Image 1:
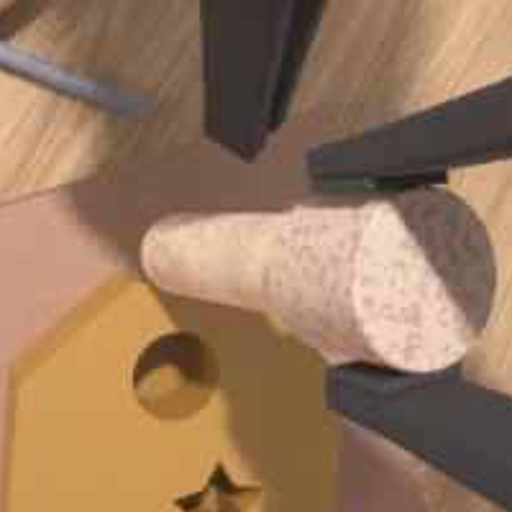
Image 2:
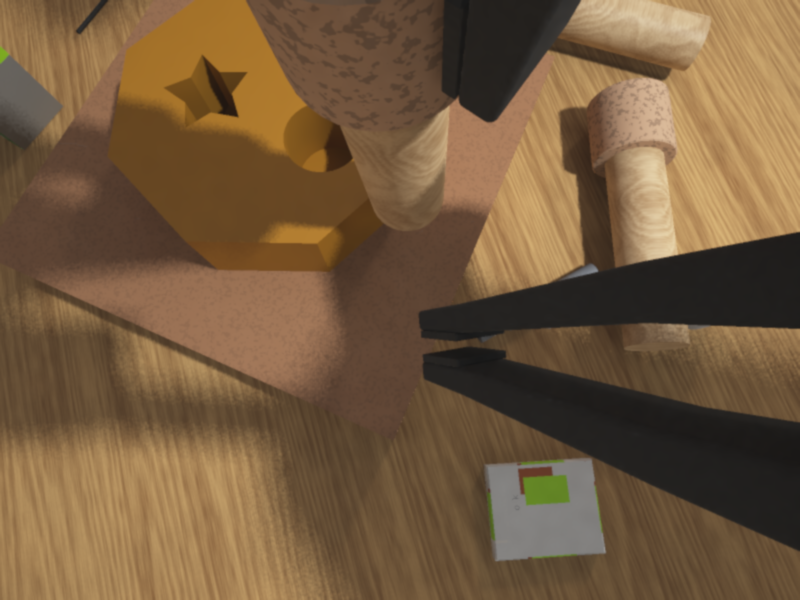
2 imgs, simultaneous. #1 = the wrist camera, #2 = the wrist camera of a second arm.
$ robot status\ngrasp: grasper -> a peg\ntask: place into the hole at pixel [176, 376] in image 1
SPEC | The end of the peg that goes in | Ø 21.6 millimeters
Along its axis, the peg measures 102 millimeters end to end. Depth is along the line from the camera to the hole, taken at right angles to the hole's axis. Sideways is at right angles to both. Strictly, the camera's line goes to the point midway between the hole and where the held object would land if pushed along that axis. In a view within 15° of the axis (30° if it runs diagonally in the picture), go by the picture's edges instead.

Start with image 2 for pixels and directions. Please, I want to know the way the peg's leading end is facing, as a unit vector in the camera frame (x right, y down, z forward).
[0.07, 0.12, 0.99]
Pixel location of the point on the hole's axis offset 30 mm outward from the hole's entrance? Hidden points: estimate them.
(305, 70)
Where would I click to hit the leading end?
(407, 195)
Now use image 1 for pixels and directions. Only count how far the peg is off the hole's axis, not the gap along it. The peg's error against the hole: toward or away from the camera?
Toward
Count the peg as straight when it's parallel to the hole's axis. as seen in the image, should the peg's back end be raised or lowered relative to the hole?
it should be lowered.
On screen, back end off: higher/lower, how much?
Higher, 6°
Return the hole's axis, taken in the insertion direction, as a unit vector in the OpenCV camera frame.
[-0.39, -0.03, 0.92]
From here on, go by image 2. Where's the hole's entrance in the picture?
(322, 136)
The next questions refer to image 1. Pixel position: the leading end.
(179, 253)
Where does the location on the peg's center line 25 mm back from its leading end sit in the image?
(220, 257)
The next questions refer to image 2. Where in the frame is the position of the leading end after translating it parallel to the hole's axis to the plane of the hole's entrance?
(407, 201)
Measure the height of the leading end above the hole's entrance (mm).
4
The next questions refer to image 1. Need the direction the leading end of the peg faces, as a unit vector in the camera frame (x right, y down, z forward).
[-0.51, 0.01, 0.86]
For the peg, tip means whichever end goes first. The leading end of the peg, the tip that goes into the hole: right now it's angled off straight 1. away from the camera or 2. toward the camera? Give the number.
2
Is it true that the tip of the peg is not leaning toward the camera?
No
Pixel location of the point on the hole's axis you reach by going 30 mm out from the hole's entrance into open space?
(210, 404)
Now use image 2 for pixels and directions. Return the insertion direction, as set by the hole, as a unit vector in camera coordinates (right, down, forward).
[0.00, 0.25, 0.97]
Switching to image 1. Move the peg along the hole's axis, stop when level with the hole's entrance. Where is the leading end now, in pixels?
(174, 252)
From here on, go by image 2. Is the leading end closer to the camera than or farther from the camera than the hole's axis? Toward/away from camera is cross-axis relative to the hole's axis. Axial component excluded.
closer
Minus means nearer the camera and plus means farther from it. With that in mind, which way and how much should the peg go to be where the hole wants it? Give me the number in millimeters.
+26 mm
